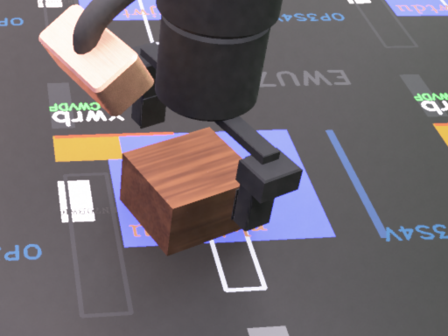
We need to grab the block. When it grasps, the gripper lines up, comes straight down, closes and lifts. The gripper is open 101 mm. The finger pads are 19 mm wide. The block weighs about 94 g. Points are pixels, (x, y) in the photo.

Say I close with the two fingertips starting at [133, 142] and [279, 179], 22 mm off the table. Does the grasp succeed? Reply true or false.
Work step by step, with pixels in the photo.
Way in: clear.
The fingers overlap it by 17 mm from their tips.
They meet a corner or a slope.
That's too steep for friction to hold.
Answer: false
